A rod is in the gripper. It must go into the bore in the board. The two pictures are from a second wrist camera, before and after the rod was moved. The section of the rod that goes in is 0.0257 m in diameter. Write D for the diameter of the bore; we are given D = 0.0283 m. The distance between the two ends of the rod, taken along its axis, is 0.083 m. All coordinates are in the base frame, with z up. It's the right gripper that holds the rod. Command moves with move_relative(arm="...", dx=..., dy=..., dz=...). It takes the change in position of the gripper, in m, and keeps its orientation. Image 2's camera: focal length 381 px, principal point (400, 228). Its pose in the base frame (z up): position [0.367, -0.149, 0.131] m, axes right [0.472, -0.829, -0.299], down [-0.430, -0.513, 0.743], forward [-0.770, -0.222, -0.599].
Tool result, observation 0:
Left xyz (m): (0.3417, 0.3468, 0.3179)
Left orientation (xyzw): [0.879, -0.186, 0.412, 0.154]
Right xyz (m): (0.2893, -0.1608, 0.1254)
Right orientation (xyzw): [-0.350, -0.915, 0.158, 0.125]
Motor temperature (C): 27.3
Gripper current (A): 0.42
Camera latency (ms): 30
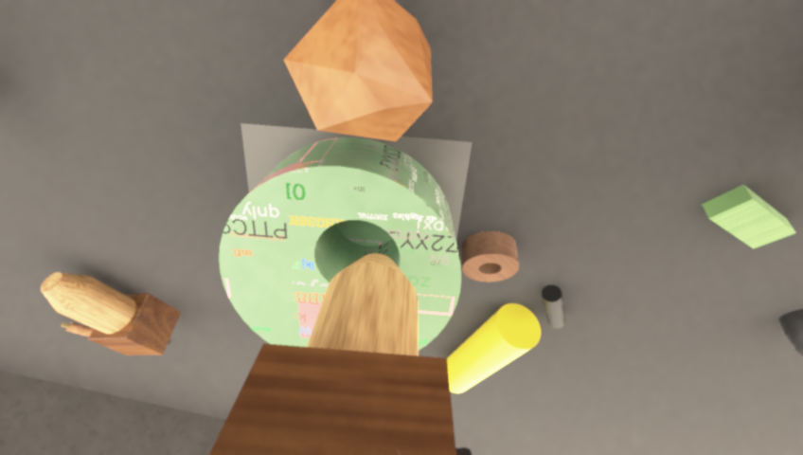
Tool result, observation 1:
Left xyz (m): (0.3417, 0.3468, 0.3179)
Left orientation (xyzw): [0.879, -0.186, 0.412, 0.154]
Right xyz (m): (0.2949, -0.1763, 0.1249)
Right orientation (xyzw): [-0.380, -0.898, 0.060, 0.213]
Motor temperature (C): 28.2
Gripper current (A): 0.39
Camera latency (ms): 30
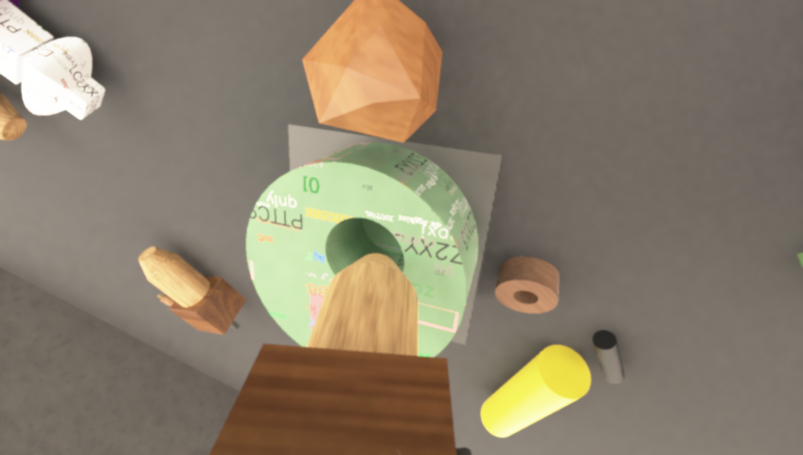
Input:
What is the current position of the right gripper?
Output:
(0.2949, -0.1763, 0.1249)
